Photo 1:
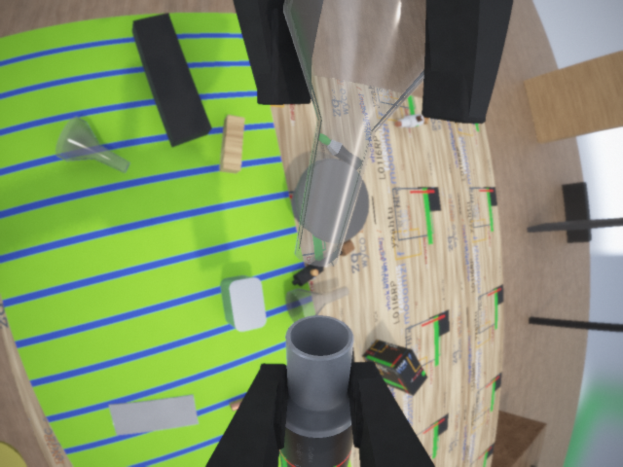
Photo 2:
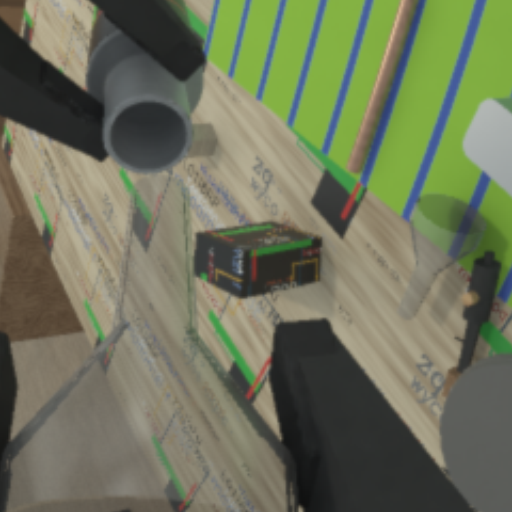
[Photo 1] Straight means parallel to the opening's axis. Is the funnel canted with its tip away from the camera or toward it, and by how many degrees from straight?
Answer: Tip toward the camera, 6°
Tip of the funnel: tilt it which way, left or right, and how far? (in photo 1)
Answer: 11° to the right
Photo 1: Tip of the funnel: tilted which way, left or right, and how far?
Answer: 11° to the left
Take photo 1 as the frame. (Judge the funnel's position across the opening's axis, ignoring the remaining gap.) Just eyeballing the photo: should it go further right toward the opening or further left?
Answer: It should go further right.
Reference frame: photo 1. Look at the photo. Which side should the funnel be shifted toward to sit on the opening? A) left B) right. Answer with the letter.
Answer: B
